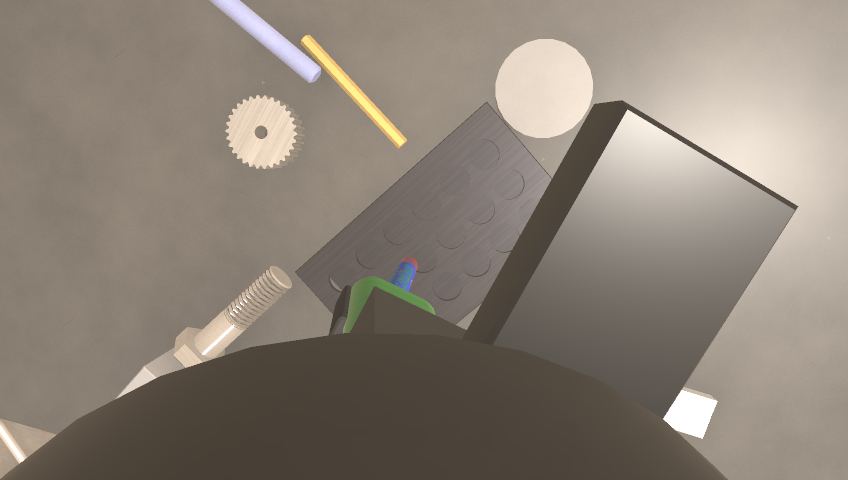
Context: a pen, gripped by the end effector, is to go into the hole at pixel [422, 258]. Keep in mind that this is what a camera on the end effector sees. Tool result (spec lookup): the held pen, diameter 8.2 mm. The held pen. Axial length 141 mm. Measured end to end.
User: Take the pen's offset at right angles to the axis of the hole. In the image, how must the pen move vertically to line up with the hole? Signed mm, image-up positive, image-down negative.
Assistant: +3 mm

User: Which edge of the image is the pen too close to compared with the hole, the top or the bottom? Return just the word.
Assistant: bottom

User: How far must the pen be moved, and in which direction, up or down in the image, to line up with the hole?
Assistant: 3 mm up

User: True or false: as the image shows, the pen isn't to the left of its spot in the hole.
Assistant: False

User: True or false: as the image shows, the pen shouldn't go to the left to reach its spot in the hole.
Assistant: True
